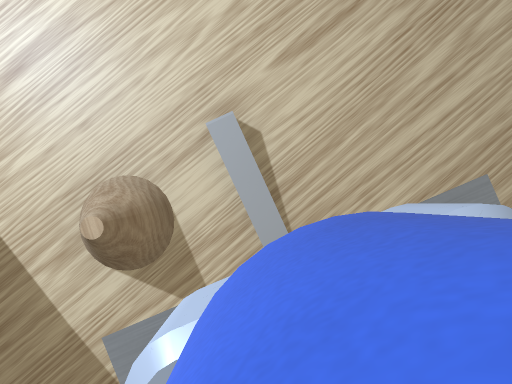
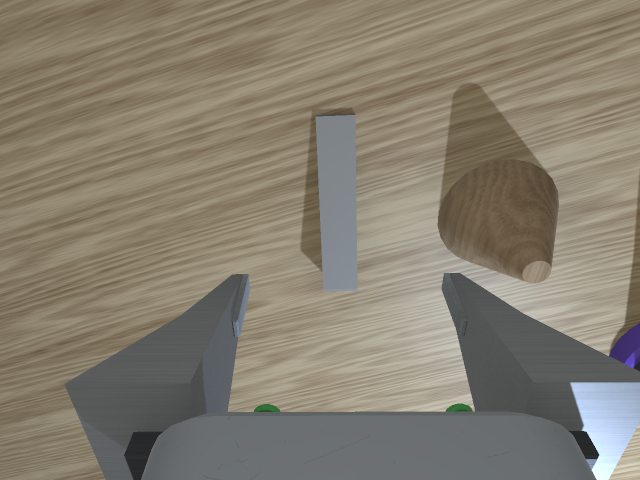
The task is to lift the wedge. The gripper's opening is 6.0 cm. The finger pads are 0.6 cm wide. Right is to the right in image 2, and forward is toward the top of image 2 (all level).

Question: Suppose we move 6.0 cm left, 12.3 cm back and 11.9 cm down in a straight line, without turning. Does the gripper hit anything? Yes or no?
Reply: No
